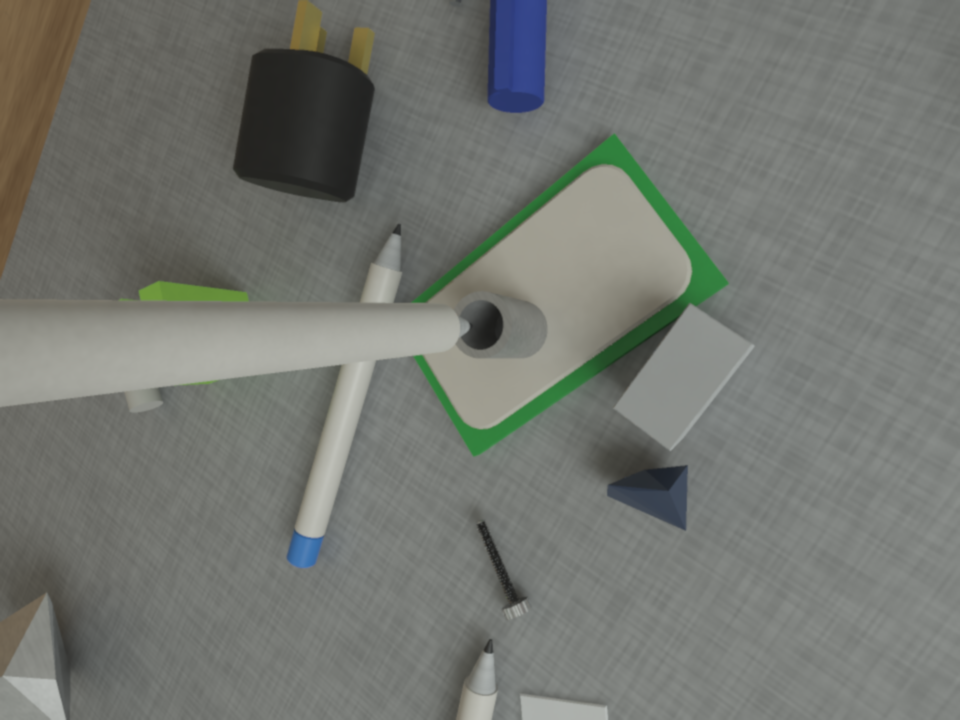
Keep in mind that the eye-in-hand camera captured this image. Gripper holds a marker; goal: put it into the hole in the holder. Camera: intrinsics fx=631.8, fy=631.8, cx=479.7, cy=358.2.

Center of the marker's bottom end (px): (470, 325)
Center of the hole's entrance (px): (480, 324)
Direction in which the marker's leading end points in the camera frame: [0.46, -0.07, 0.89]
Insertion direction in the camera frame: [0.41, 0.00, 0.91]
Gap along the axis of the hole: 12 mm
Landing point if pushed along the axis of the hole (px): (488, 327)
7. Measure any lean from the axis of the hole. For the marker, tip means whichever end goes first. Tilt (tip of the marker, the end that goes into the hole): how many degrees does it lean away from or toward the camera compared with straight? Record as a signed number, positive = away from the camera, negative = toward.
-3°
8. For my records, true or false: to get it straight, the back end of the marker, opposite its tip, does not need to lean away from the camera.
True
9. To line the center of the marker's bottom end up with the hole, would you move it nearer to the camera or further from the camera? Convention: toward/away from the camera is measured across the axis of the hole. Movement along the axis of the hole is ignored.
Further
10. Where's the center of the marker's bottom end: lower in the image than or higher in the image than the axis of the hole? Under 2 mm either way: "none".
none
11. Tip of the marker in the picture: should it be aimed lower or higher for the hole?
lower
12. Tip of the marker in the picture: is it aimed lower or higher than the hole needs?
higher
